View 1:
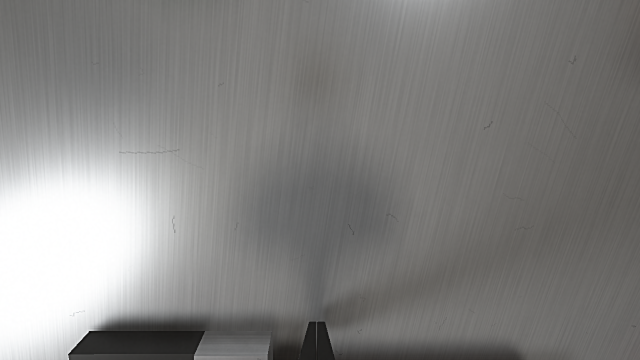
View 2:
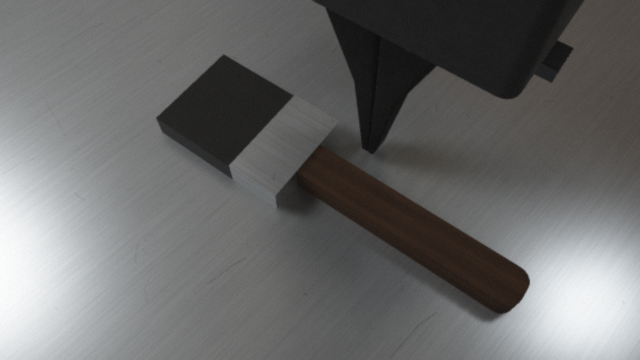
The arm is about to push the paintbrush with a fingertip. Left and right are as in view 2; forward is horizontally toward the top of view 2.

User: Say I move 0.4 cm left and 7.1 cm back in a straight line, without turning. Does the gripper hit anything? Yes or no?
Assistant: Yes
